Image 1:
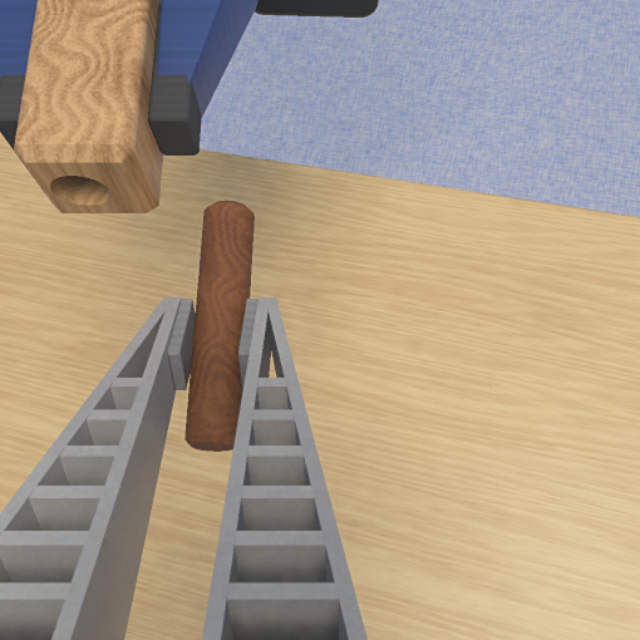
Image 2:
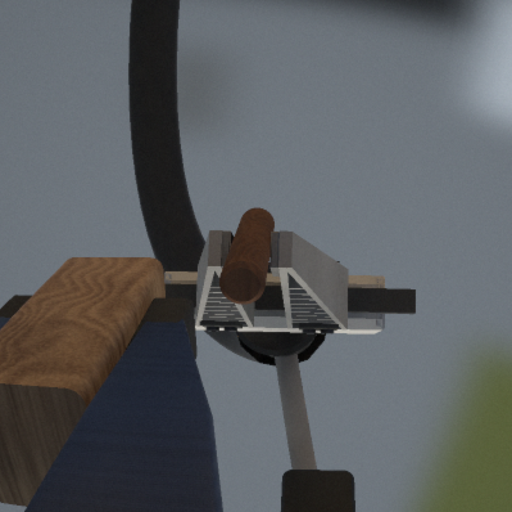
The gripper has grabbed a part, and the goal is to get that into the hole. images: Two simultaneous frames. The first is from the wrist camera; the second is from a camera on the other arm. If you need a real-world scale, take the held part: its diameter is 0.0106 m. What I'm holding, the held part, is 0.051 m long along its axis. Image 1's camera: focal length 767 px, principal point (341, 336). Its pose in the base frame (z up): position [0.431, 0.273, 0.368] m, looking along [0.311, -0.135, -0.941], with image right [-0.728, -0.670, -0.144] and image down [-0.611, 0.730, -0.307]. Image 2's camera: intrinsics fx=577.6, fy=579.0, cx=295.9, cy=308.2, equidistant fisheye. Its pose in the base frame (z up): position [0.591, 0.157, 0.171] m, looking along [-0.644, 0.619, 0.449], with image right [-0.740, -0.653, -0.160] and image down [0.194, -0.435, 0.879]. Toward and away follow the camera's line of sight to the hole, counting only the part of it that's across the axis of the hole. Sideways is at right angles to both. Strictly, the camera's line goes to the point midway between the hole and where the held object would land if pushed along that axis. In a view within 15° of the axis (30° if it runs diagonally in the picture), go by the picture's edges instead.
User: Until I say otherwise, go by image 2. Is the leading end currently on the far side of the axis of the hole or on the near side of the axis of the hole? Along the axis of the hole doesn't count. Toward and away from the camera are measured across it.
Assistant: Near side
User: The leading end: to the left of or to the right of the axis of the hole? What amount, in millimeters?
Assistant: Right, 24.9 mm
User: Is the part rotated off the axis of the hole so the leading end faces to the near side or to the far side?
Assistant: Near side
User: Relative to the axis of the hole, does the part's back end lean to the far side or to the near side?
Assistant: Far side
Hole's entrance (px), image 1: (80, 190)
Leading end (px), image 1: (229, 210)
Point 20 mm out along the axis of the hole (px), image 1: (69, 279)
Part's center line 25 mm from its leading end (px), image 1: (221, 320)
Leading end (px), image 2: (241, 284)
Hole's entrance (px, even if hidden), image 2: (112, 303)
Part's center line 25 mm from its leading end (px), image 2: (250, 249)
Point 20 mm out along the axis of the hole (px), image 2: (135, 270)
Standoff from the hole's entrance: 2.3 mm
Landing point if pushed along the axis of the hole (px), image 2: (240, 289)
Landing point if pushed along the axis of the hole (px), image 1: (230, 200)
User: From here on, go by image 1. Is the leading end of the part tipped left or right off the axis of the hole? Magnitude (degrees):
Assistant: Right, 1°
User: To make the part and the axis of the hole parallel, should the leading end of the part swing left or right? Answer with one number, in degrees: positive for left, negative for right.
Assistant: 1
